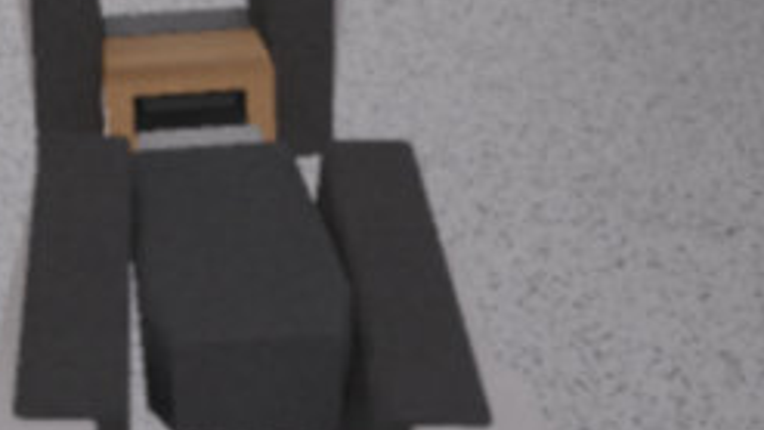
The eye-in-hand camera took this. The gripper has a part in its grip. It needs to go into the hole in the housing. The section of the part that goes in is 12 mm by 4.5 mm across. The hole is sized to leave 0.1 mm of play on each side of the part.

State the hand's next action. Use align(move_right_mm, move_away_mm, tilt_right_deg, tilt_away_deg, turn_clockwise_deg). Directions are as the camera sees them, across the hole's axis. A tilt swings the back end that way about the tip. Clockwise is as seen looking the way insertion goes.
align(0.0, -0.1, 0, 0, 0)
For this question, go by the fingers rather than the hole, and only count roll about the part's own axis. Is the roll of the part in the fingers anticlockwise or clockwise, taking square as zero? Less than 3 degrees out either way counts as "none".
anticlockwise
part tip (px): (199, 149)
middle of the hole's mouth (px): (190, 112)
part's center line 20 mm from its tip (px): (219, 232)
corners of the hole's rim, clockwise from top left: (131, 95), (247, 87), (248, 130), (134, 137)
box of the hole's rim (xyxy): [131, 87, 248, 137]
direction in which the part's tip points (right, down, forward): [-0.04, -0.31, 0.95]
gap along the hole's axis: 11 mm
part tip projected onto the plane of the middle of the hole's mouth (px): (190, 113)
